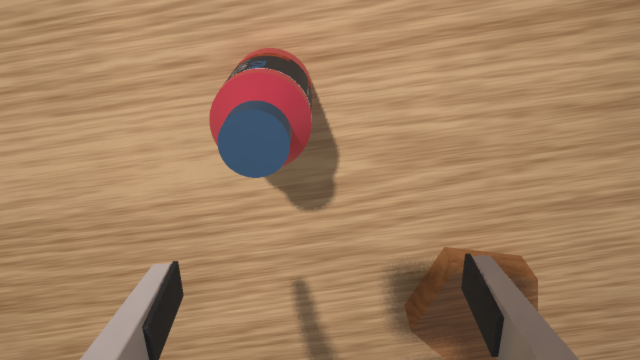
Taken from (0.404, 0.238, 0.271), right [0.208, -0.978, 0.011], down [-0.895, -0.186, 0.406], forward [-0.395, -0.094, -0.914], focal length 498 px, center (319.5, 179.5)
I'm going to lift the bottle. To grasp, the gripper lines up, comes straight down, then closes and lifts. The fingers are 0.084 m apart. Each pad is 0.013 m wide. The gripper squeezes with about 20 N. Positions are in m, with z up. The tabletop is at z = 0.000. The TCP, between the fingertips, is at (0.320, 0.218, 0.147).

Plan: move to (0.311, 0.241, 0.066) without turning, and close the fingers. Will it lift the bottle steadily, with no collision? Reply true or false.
false
